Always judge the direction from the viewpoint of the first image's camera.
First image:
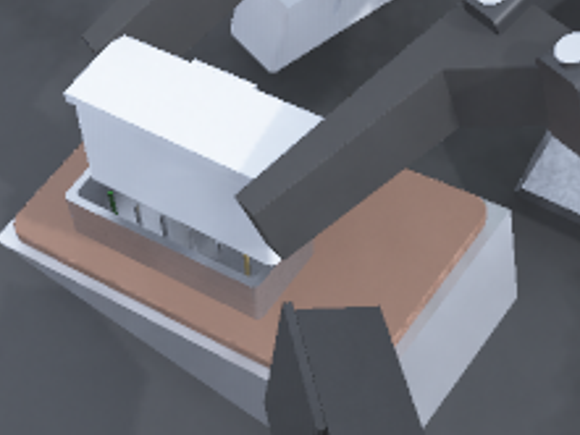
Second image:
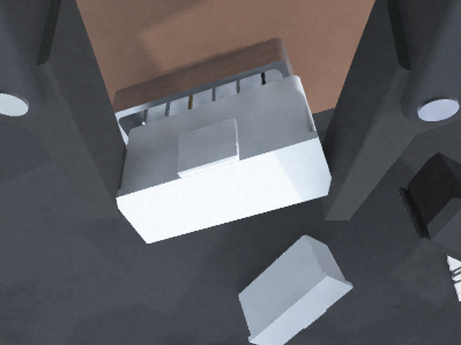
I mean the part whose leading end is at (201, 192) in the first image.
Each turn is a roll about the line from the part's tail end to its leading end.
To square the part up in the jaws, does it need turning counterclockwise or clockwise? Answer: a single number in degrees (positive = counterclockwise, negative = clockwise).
-22

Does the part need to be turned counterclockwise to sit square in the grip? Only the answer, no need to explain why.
no

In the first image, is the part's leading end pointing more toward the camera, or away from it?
away
